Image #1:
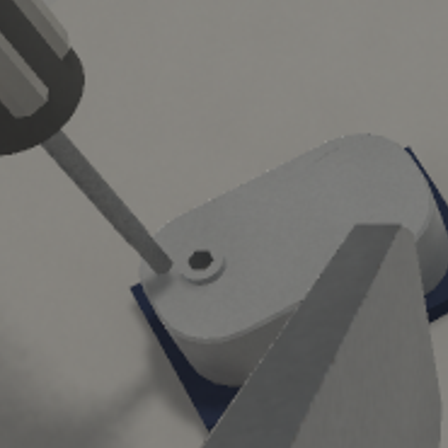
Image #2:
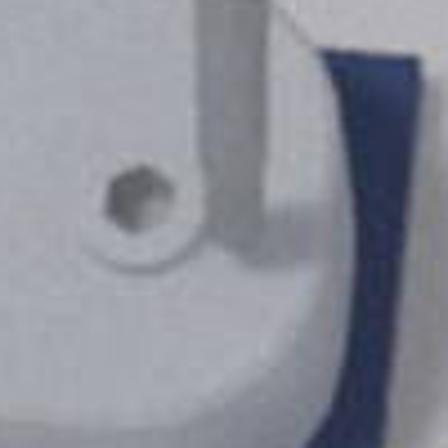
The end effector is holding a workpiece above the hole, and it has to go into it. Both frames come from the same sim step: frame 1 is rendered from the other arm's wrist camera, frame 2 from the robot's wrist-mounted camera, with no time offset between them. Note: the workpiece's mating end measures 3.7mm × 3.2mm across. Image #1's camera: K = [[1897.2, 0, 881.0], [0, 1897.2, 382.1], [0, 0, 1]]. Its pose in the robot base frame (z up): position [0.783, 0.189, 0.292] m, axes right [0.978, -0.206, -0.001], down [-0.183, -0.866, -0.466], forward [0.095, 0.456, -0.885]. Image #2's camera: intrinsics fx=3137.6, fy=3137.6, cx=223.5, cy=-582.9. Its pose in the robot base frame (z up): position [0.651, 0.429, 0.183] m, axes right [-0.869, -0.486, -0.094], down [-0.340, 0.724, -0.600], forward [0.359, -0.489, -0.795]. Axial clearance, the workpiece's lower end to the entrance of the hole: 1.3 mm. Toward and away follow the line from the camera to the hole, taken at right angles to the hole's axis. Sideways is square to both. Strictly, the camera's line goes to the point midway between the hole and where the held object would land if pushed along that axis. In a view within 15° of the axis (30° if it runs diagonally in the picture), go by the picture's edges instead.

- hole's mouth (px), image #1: [200, 260]
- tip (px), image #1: [163, 265]
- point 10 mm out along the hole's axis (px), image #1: [181, 228]
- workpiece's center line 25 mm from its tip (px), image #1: [96, 189]
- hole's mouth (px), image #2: [139, 199]
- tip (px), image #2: [234, 225]
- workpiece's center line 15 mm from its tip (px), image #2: [232, 113]
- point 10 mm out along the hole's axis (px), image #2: [118, 125]
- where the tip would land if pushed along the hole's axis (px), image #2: [236, 234]
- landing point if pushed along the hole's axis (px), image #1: [165, 269]

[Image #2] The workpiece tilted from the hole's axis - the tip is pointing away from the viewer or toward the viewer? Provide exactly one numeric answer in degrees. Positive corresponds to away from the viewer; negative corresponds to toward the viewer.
+2

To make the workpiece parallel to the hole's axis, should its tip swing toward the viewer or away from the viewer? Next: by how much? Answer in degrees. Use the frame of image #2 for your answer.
toward, 2 deg

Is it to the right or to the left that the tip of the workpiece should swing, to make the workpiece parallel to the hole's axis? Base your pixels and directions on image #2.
right

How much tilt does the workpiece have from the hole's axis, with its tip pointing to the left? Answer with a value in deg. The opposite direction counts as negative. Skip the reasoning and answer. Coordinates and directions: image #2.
+5

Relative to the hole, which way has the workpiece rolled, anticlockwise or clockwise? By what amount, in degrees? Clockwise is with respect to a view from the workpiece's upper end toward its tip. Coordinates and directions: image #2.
anticlockwise, 8 deg

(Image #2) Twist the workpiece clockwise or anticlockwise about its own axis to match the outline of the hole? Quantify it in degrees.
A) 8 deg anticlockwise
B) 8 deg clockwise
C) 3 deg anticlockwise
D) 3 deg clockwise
B

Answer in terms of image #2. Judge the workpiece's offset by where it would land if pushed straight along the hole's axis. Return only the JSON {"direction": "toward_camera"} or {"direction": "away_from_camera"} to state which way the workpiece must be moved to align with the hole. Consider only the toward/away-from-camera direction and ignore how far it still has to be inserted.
{"direction": "away_from_camera"}

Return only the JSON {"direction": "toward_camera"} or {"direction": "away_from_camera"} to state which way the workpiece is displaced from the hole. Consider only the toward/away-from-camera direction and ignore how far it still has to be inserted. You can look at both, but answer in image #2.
{"direction": "toward_camera"}
